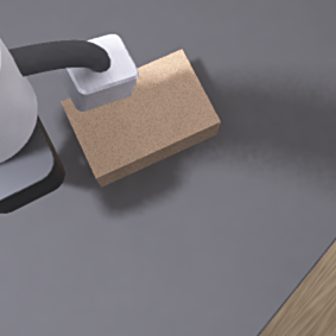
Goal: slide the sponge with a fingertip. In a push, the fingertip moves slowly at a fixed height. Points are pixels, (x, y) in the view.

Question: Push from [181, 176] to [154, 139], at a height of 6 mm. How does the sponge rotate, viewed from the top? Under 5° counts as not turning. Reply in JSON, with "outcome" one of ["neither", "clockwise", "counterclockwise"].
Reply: {"outcome": "neither"}
